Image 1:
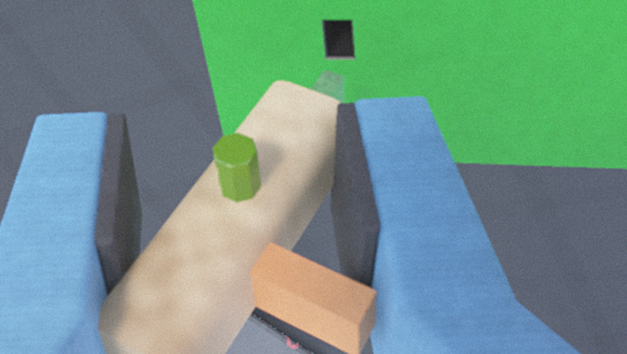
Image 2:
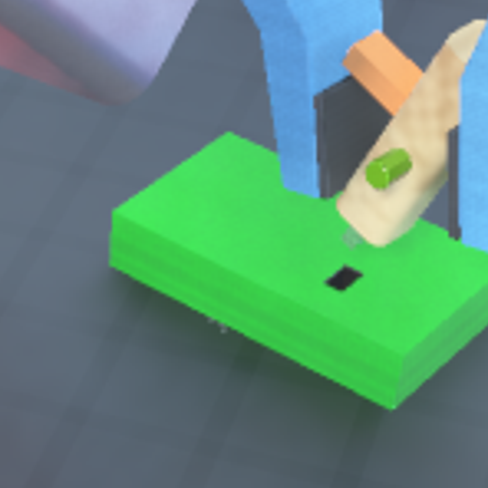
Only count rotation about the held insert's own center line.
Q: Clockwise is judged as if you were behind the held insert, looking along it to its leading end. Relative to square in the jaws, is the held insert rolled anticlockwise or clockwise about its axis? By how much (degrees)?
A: anticlockwise, 5 degrees
